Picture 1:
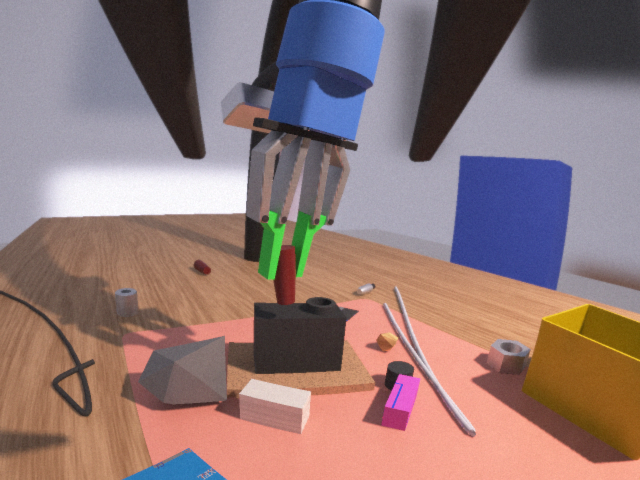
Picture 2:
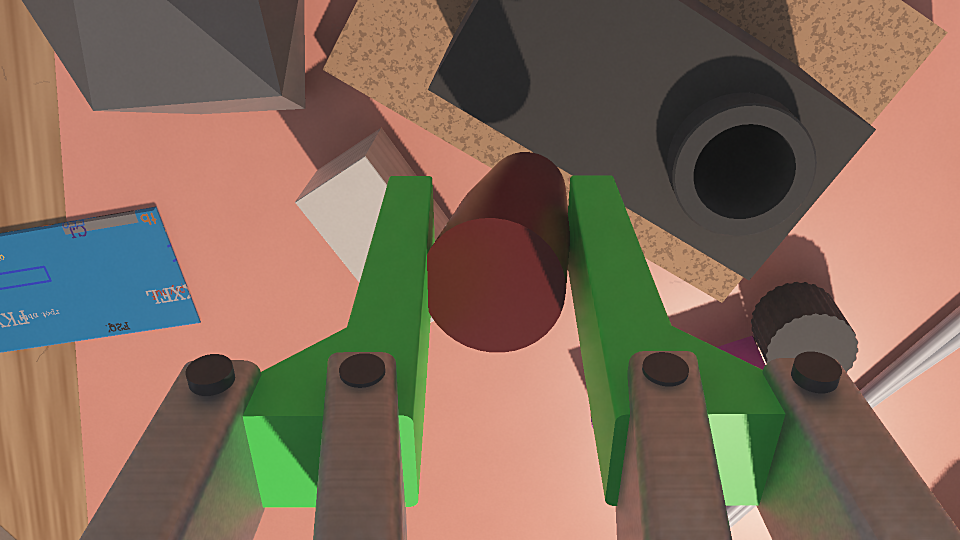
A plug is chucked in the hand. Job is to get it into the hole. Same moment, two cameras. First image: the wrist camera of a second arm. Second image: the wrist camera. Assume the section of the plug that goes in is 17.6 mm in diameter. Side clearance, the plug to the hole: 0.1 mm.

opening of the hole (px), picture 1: (321,301)
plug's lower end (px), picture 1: (286,301)
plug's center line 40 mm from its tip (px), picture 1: (282,250)
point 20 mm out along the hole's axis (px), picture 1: (322,279)
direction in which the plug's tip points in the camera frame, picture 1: [0.05, 0.98, 0.17]
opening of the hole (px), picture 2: (744,172)
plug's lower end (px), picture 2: (525,190)
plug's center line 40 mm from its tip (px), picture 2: (495,280)
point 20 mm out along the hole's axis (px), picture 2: (771,215)
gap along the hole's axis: 7.7 mm
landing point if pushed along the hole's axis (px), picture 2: (526,175)
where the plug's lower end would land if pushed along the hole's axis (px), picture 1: (285,311)

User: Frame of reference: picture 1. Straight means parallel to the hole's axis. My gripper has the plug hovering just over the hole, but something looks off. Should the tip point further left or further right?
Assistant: Further left.

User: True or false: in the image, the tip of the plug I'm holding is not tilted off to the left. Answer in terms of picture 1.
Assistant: True

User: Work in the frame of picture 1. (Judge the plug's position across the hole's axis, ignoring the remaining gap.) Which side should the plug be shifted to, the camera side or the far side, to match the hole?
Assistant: The far side, 26.6 mm.

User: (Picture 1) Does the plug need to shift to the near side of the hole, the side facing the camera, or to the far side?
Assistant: far

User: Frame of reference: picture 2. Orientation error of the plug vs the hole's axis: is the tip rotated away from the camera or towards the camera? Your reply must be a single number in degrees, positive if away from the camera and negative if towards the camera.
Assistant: +5

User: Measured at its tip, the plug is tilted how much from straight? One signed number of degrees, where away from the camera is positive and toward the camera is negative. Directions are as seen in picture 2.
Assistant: +5°
